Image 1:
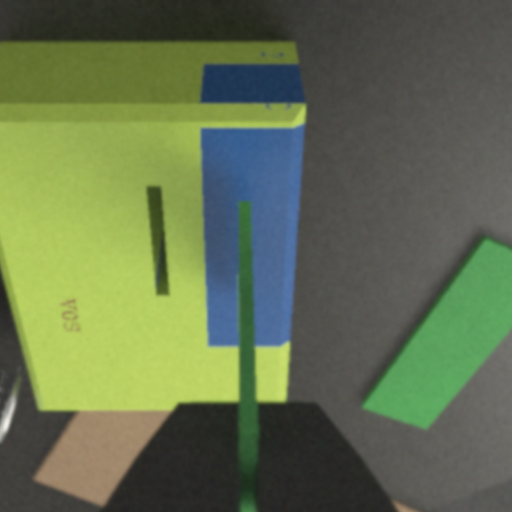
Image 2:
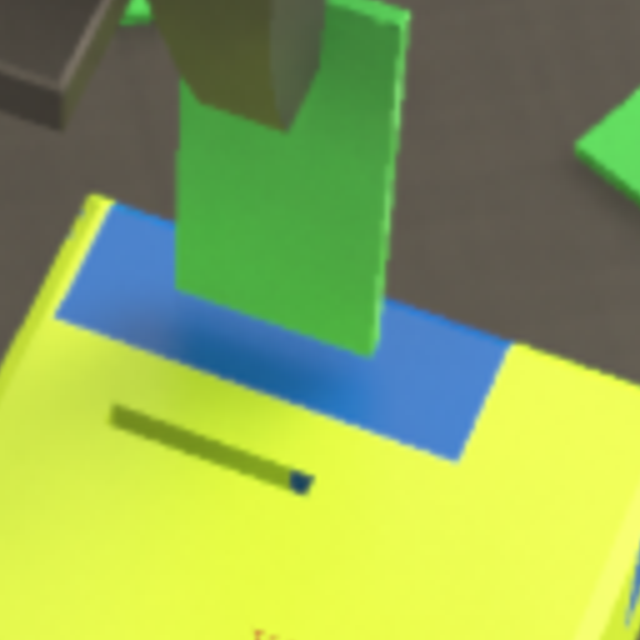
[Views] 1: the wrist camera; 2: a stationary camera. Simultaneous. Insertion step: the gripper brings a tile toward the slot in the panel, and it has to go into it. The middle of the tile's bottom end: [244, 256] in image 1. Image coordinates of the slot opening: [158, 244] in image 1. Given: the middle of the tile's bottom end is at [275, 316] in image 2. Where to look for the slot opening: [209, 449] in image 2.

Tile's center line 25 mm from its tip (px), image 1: [245, 344]
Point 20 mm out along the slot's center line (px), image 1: [149, 309]
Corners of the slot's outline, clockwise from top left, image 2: [113, 402], [316, 476], [306, 497], [103, 423]
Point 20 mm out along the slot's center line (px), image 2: [214, 337]
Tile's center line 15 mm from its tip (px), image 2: [281, 231]
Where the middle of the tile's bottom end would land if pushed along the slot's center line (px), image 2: [274, 332]
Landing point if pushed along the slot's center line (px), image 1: [243, 248]
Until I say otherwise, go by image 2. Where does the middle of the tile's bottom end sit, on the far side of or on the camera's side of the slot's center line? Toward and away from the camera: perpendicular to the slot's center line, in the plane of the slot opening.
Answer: Far side
